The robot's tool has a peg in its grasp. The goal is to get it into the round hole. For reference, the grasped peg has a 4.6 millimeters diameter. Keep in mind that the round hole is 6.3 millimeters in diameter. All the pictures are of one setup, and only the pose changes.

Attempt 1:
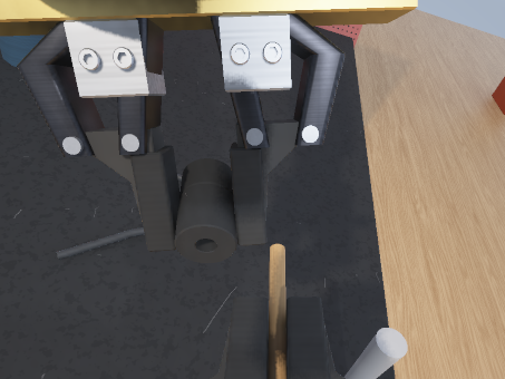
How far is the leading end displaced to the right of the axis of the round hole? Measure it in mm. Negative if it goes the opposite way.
+21
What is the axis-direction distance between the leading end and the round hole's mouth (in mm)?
0

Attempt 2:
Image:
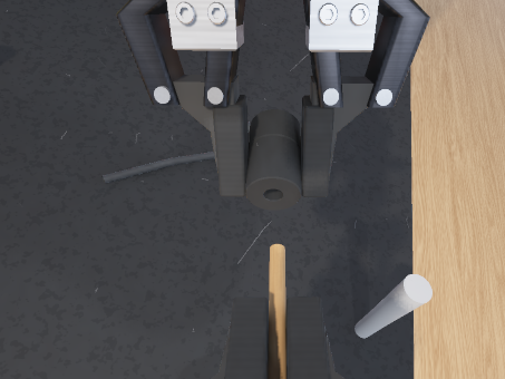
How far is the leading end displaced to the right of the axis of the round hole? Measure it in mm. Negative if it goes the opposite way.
+2
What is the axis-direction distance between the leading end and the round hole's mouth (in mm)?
19

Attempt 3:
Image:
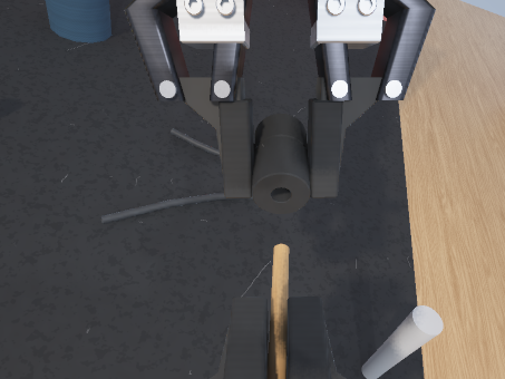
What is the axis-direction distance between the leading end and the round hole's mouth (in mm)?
15

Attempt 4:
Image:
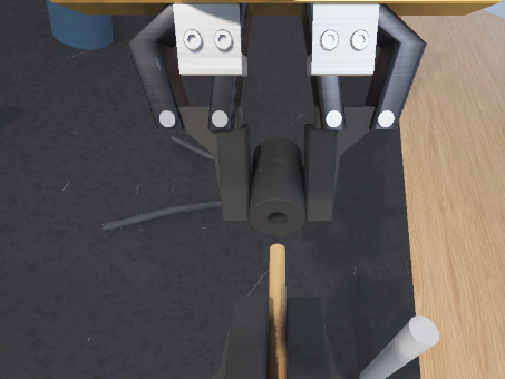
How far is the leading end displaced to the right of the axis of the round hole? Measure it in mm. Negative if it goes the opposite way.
0
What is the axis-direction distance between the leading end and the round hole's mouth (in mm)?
11

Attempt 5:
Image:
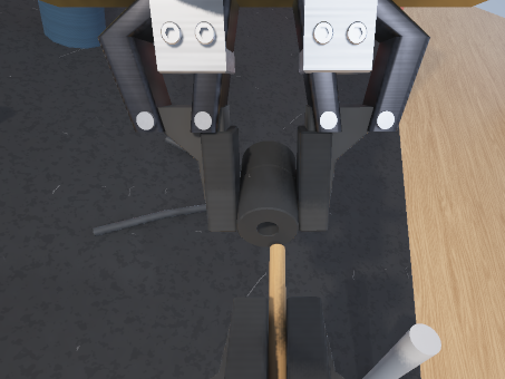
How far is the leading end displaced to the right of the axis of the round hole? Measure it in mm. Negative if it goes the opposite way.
+3
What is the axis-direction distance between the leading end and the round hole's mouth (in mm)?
2

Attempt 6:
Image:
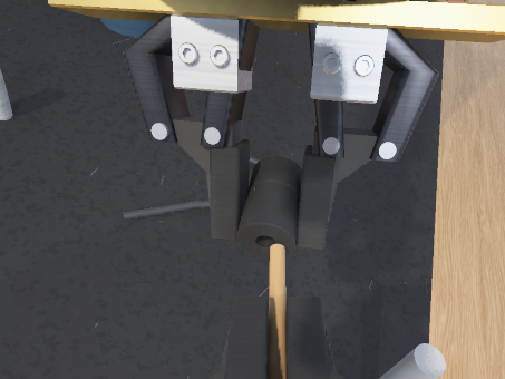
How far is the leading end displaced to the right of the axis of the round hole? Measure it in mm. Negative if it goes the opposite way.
+4
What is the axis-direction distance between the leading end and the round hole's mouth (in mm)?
1

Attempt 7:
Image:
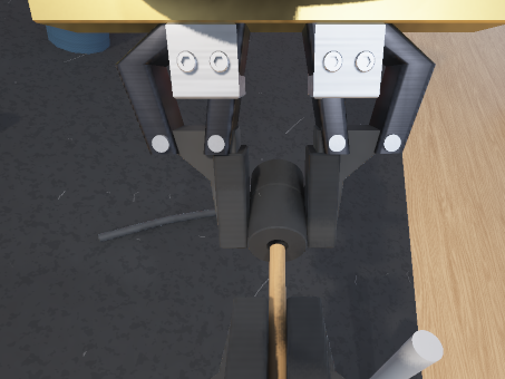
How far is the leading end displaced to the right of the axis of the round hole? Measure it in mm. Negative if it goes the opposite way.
0
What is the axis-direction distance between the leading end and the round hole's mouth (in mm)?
0

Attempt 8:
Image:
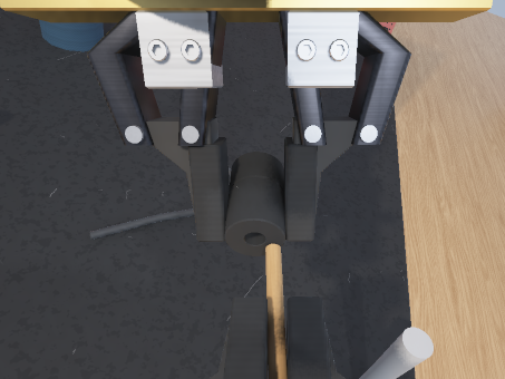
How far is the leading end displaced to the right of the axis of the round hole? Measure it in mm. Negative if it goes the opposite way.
+5
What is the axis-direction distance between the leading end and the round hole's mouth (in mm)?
1
